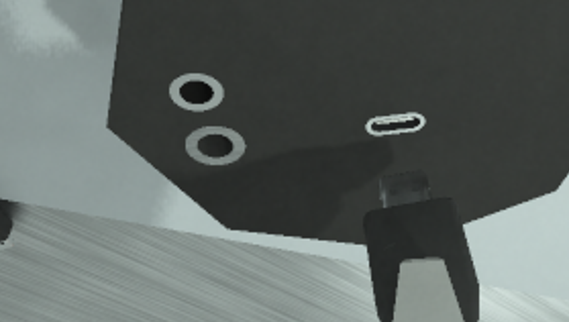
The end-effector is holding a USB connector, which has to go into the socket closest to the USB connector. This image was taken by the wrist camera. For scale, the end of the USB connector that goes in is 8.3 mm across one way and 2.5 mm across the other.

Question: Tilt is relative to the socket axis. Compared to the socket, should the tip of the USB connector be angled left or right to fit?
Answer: Right.

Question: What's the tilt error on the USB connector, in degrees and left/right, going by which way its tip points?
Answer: 4° left

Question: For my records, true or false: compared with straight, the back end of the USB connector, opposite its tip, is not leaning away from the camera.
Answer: False

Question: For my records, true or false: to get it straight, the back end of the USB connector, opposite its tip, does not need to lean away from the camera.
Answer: True

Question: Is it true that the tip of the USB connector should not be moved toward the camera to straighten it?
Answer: Yes

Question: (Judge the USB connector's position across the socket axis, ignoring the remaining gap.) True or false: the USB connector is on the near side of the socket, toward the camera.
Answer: False
